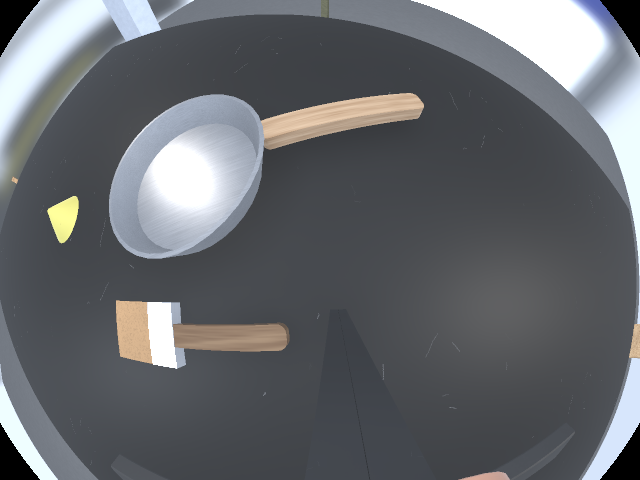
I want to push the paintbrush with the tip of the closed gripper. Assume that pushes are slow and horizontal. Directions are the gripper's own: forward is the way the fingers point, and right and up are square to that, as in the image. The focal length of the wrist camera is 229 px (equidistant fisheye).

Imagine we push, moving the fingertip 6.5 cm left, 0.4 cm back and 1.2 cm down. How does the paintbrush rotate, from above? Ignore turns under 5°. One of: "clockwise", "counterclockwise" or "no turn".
no turn

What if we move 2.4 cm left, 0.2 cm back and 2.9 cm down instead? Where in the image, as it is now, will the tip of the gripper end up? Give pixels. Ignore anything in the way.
(302, 354)

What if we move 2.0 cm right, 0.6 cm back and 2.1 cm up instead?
(371, 288)

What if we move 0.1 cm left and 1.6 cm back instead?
(337, 327)
